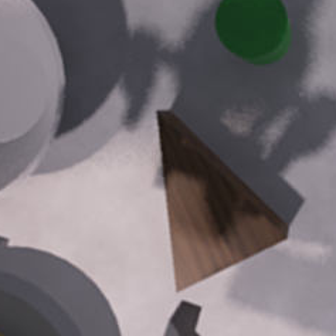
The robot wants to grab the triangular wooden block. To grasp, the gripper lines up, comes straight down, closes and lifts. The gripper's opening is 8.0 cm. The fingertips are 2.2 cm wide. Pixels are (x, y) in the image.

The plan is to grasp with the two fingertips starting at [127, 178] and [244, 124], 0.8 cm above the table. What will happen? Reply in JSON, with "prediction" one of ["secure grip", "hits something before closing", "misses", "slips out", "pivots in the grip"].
{"prediction": "secure grip"}
